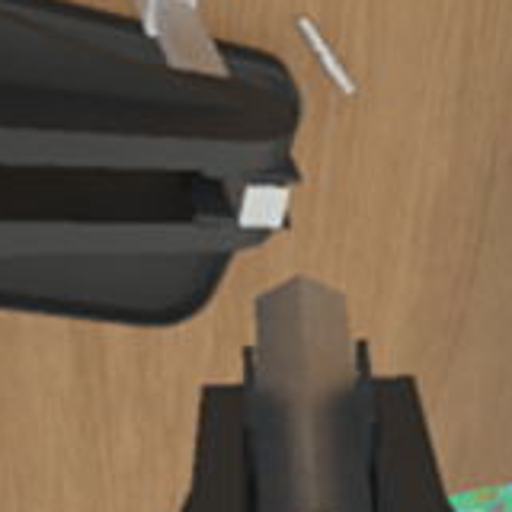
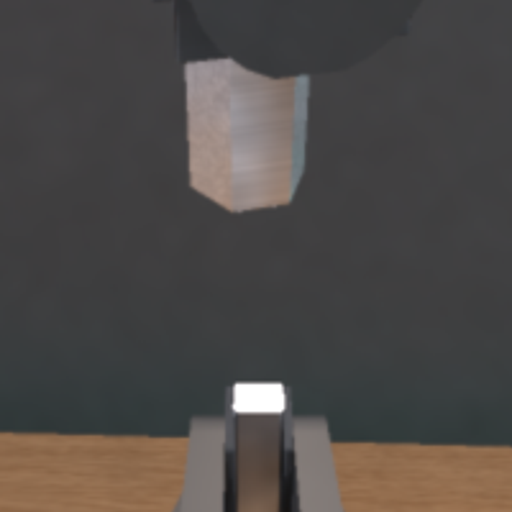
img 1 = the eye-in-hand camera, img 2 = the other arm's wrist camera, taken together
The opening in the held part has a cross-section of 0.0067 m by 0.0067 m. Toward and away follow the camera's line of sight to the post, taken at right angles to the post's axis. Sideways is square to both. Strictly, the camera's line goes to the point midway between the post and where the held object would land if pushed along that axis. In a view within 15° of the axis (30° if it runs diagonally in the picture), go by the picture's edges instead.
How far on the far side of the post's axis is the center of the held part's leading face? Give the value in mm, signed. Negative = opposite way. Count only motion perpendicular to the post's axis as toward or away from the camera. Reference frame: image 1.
-3.2
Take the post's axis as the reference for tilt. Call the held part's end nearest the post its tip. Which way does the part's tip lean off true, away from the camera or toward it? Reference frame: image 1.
Away
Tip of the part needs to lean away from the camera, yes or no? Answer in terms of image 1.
No
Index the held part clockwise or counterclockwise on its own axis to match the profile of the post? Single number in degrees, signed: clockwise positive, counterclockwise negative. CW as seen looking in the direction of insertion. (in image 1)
14
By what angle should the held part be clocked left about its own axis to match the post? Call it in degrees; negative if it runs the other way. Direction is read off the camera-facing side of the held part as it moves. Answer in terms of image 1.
-14
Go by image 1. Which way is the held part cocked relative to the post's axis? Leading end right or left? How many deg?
right, 11 degrees
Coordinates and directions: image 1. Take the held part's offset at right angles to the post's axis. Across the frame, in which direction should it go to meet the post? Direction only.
right
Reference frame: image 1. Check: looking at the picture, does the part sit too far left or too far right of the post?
Too far left
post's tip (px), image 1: (264, 206)
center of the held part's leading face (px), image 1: (300, 316)
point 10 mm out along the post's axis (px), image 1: (281, 242)
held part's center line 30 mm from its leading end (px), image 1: (311, 468)
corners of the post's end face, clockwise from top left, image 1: (247, 186), (289, 188), (280, 226), (239, 224)
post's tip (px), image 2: (258, 397)
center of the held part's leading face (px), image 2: (247, 180)
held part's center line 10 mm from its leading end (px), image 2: (248, 97)
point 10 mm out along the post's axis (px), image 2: (259, 330)
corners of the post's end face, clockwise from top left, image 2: (235, 385), (281, 385), (283, 410), (234, 410)
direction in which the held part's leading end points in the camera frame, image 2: [0.00, 0.64, 0.77]
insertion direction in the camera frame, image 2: [0.00, 0.80, 0.61]
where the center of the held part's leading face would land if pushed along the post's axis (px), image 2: (246, 410)
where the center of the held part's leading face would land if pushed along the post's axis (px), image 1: (244, 195)
